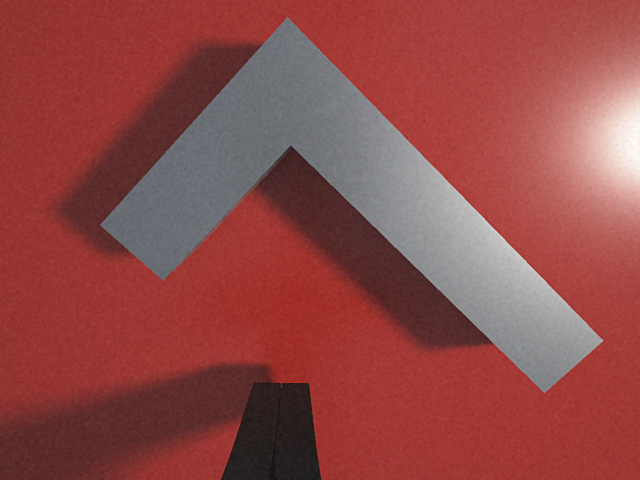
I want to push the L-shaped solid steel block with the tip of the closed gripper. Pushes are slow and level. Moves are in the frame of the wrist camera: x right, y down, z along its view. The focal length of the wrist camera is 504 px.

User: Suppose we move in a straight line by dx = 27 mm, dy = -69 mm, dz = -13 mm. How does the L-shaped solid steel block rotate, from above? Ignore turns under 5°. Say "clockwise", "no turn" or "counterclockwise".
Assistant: counterclockwise

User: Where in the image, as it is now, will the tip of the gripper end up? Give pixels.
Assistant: [383, 151]

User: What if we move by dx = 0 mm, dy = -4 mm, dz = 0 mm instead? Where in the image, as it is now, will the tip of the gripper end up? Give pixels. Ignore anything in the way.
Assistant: [281, 390]

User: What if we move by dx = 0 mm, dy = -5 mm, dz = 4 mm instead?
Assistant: [282, 384]
